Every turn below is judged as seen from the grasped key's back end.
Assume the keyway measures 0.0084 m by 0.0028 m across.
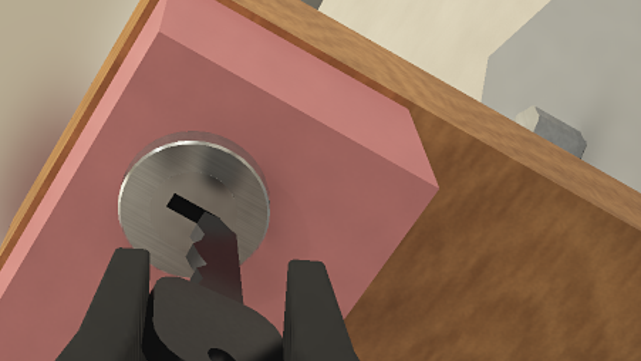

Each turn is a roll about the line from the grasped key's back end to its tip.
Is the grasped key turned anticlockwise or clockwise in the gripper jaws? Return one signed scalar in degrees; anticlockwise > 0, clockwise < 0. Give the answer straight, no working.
-24

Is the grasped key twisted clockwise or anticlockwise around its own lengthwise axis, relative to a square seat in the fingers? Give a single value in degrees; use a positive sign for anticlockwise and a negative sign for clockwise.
-24

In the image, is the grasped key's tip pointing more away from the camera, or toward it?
away
